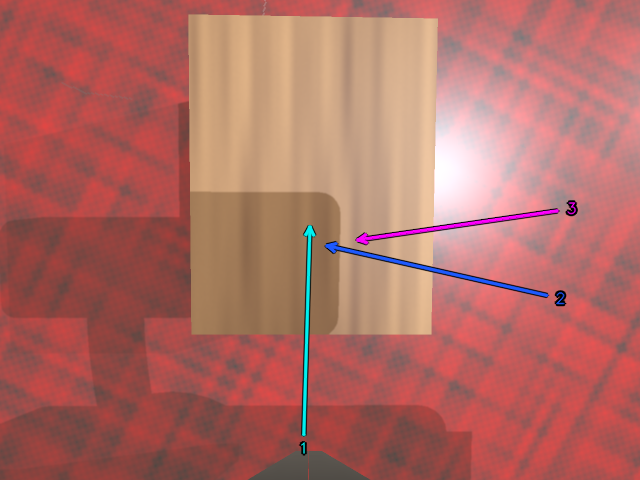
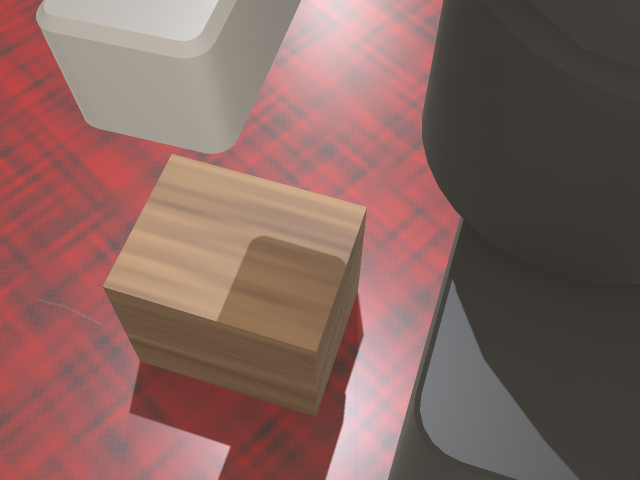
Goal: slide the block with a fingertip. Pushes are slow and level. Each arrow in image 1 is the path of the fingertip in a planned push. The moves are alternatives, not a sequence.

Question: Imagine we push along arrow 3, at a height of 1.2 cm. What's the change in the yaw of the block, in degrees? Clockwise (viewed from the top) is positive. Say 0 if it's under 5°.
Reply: 13

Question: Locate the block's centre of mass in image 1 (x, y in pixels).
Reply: (312, 186)

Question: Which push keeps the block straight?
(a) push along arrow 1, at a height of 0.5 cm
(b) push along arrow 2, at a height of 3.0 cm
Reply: (a)
